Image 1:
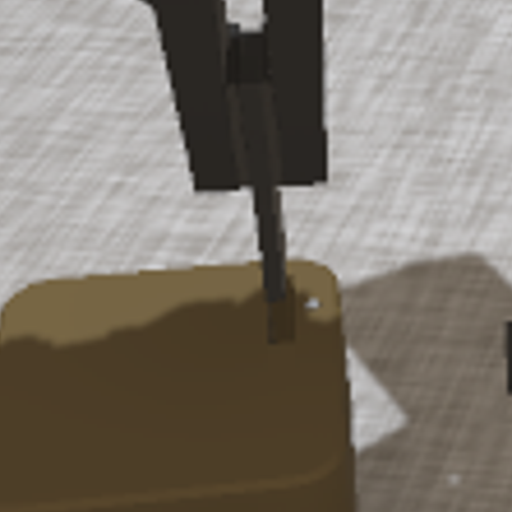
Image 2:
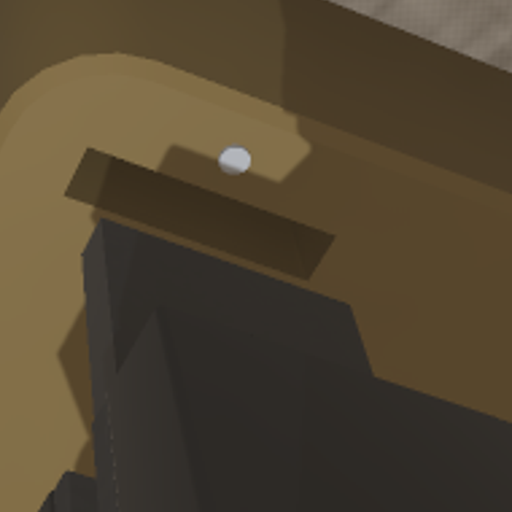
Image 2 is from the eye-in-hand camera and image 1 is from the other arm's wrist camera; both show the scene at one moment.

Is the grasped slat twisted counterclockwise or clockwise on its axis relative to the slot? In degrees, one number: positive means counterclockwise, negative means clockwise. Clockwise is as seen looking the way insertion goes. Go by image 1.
0

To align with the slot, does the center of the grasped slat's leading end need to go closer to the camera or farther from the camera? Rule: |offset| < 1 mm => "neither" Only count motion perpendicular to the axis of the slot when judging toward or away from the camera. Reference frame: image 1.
neither
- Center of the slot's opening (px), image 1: [280, 308]
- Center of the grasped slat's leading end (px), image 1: [276, 270]
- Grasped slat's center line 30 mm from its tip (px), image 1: [254, 92]
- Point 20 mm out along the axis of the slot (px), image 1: [266, 195]
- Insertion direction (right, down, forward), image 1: [-0.02, 0.85, 0.53]
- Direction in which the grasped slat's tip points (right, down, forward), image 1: [-0.02, 0.85, 0.53]
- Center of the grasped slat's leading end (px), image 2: [216, 277]
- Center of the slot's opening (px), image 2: [200, 216]
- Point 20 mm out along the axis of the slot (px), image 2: [242, 413]
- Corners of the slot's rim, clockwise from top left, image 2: [87, 146], [336, 236], [307, 281], [62, 195]
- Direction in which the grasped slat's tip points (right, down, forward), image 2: [0.00, -0.54, 0.84]
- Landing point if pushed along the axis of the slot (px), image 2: [203, 216]
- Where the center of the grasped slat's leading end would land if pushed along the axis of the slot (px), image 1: [280, 309]

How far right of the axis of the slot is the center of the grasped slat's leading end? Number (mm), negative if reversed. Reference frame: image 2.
0.2
